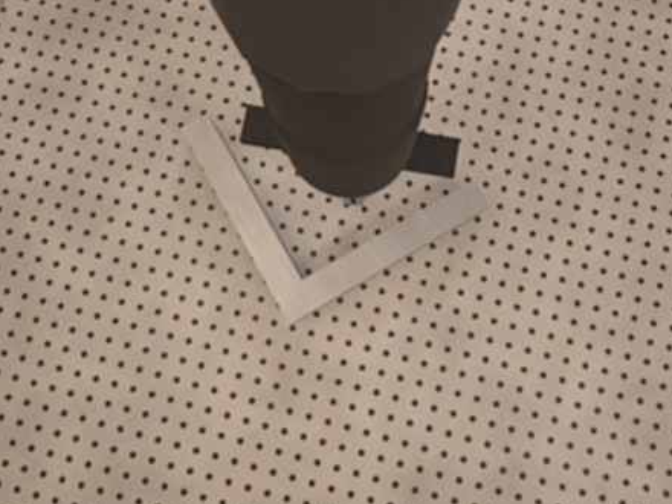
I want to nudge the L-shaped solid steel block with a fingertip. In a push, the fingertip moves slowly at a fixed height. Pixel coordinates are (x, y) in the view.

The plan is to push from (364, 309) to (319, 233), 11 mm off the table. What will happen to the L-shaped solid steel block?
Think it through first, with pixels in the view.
In the view, it goes mostly up.
The center of mass is at (318, 231).
The push's line passes through the center of mass.
Pushing up, through the center of mass, slides it with almost no turn.
Answer: It slides along with almost no turn.
